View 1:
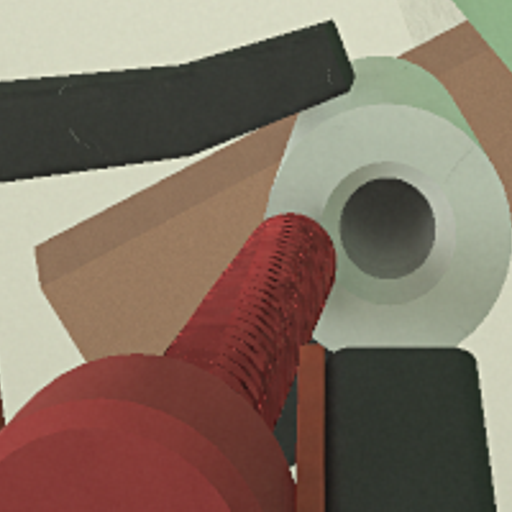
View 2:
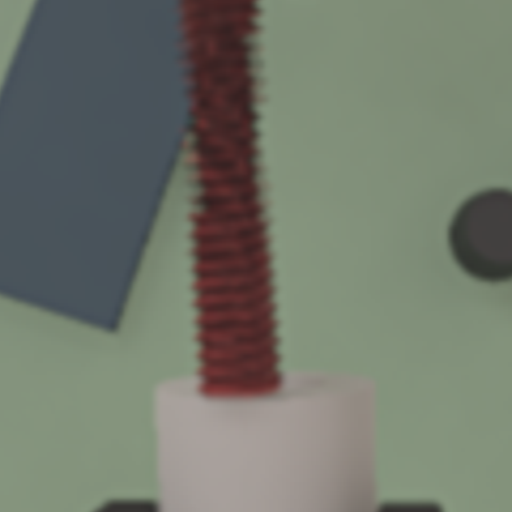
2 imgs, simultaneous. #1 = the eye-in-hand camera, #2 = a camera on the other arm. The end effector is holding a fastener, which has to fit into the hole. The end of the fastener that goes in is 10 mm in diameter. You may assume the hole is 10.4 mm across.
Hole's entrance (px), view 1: (388, 232)
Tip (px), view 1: (291, 260)
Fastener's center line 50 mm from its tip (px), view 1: (169, 477)
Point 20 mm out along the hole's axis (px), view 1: (393, 288)
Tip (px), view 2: (240, 390)
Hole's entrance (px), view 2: (265, 383)
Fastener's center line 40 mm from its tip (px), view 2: (220, 26)
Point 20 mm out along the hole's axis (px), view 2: (262, 215)
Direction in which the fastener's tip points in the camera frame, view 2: [0.03, 0.96, 0.28]
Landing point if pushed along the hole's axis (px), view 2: (240, 395)
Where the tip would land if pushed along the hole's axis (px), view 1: (292, 258)

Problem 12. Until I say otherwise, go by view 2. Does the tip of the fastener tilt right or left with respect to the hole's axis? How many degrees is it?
Right, 3°

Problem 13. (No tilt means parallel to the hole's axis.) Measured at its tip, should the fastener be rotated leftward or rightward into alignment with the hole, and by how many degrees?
Leftward, 3°

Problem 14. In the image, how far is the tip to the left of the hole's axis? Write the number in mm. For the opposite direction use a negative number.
2.9

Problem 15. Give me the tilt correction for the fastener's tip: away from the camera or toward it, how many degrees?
Toward the camera, 5°

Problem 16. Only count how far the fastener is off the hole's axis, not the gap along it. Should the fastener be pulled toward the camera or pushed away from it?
pushed

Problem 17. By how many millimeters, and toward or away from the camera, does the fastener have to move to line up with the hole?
10.1 mm away from the camera.
